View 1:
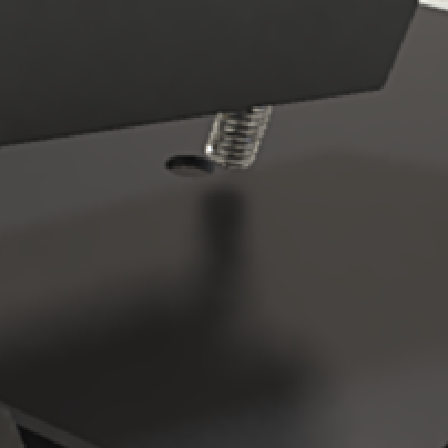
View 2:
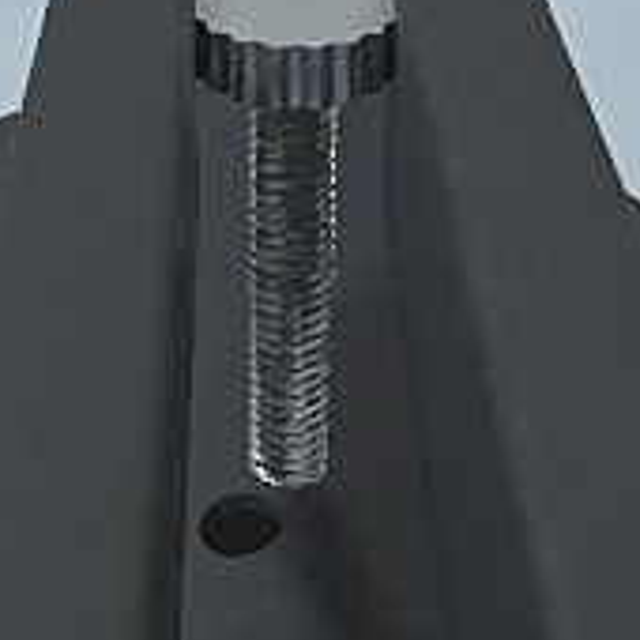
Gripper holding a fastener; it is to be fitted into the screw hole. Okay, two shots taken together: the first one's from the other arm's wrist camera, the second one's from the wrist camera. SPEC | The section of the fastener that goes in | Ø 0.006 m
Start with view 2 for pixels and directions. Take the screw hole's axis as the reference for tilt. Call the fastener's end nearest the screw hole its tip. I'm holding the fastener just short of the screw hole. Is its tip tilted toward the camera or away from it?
Toward the camera.
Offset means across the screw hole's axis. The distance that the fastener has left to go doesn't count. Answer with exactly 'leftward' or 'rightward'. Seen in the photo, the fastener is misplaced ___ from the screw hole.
rightward
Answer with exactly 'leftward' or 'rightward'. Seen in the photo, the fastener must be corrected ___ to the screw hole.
leftward
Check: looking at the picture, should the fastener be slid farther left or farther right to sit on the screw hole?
Farther left
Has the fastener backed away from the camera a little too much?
Yes
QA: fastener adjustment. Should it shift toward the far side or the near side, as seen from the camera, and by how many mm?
Near side, 2 mm
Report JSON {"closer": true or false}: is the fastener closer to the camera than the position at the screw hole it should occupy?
{"closer": false}
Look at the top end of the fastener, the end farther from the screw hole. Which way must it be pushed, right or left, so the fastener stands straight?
Left
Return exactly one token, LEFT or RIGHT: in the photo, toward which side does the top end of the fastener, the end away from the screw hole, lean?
RIGHT
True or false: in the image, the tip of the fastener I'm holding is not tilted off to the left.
False
